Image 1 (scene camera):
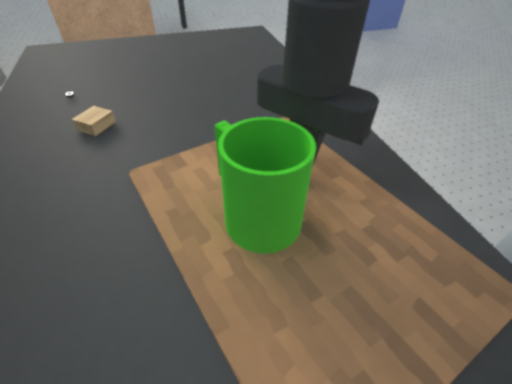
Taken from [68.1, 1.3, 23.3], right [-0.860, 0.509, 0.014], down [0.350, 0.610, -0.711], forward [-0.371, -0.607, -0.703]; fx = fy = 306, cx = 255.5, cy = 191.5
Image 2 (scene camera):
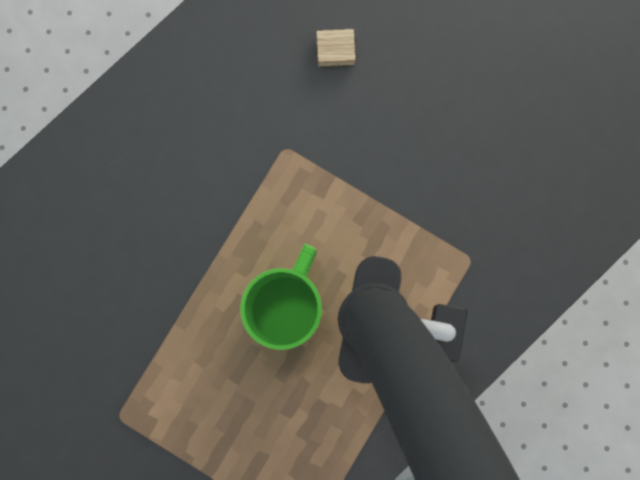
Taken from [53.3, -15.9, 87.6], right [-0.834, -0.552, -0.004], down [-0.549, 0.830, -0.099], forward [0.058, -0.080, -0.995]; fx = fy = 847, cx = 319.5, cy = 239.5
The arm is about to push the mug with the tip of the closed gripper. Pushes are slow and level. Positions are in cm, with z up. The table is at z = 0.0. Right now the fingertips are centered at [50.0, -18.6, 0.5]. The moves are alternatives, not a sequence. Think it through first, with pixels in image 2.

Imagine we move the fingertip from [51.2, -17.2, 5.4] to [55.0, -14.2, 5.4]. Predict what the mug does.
Center of mass: [286, 303]
Path: [349, 323] to [299, 328]
Looking along the push, its line passes 2.5 cm left of the center of mass.
Pushing on the left turns it clockwise.
Answer: It slides, and turns clockwise by about 20° (seen from above).

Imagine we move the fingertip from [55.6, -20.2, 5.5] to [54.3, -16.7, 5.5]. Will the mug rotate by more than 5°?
Center of mass: [286, 303]
Path: [328, 273] to [319, 310]
Looking along the push, its line passes 3.3 cm left of the center of mass.
Pushing on the left turns it clockwise.
Answer: Yes
